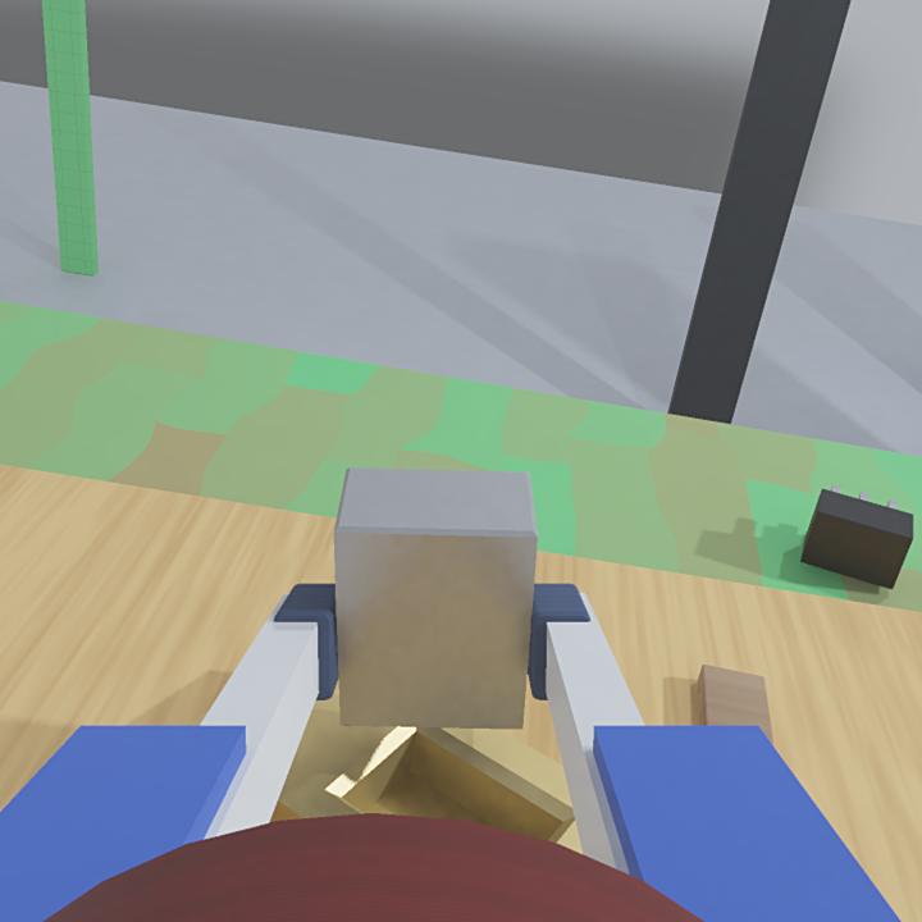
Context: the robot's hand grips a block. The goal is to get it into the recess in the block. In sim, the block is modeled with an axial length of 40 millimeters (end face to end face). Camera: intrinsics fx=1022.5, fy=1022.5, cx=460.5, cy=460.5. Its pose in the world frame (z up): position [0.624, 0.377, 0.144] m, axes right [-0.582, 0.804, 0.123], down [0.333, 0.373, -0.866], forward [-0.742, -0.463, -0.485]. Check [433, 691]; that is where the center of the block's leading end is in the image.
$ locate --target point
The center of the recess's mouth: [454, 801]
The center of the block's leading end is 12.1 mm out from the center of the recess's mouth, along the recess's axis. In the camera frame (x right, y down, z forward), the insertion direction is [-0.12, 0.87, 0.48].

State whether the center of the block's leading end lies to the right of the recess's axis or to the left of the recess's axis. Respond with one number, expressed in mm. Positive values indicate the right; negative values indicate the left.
-6.6
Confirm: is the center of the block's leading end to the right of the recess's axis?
No
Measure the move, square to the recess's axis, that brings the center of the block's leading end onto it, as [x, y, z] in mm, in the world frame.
[8.0, 12.4, 0.0]
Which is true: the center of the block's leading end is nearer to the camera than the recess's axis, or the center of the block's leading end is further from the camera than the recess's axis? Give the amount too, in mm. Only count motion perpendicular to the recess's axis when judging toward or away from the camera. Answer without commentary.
Further, 13.2 mm
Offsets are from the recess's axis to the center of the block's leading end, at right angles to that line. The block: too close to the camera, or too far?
Too far
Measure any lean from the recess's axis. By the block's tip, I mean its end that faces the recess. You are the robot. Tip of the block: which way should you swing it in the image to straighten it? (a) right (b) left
b
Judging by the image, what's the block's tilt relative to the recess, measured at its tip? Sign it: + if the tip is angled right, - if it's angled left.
5°
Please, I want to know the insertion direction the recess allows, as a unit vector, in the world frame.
[0.00, 0.00, -1.00]
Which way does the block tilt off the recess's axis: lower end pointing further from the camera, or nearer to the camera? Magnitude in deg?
0°
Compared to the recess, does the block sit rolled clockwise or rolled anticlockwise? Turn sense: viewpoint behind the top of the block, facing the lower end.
Anticlockwise
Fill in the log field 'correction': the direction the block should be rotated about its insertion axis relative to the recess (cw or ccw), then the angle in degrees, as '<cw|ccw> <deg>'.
cw 35
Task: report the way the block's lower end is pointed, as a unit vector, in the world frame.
[-0.04, 0.08, -1.00]
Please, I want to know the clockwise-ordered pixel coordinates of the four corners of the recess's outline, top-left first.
[341, 788], [416, 723], [565, 813], [498, 894]
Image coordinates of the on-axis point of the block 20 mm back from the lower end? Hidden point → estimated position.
[435, 600]
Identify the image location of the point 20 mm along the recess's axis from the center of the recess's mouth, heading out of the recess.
[468, 715]
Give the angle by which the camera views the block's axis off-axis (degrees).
49°
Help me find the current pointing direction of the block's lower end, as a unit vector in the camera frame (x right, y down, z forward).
[-0.03, 0.88, 0.48]
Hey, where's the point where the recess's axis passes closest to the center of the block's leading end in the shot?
[462, 750]
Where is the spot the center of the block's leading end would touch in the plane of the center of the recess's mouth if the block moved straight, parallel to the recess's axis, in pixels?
[425, 740]
